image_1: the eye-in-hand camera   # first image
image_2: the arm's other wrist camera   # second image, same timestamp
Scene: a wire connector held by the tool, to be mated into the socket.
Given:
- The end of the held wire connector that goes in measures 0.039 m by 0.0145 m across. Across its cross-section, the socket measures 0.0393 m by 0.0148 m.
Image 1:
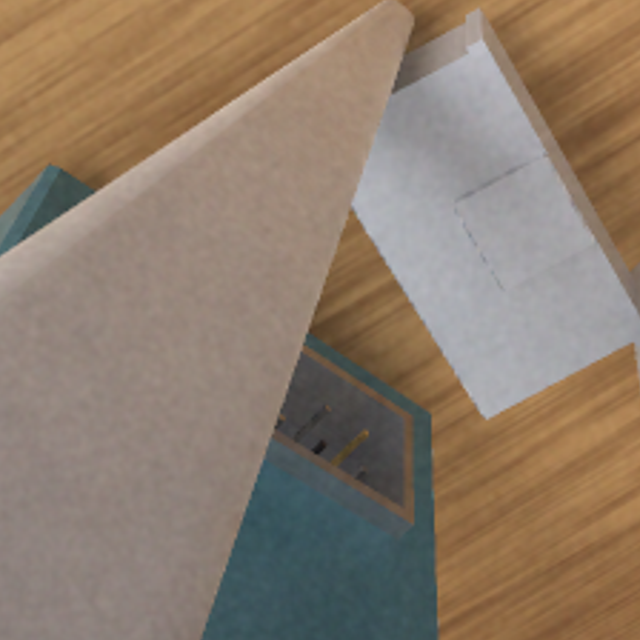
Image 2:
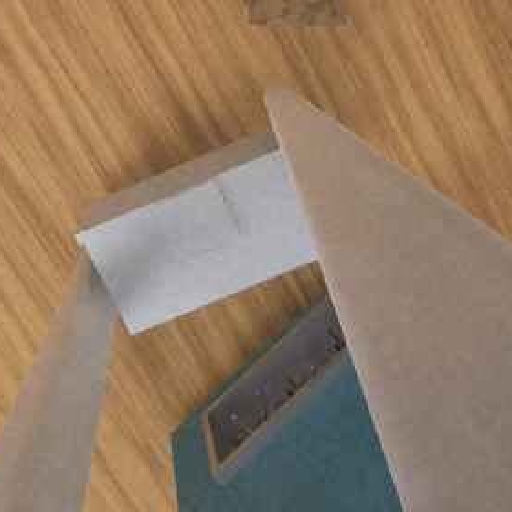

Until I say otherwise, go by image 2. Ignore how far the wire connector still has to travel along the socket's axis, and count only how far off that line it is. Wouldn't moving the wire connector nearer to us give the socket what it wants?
Yes
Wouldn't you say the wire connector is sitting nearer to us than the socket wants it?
No
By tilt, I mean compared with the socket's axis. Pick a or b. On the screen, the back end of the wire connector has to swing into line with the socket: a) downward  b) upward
a
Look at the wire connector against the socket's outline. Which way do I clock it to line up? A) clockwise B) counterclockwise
B
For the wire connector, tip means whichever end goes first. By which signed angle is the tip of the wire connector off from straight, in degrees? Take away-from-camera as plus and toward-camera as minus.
+2.8°
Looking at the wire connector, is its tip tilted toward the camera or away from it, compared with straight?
away
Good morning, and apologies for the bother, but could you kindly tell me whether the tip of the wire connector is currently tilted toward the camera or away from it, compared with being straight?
Away
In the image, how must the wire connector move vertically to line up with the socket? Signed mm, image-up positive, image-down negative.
-4.1 mm
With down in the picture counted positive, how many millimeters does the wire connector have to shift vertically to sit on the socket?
4.1 mm
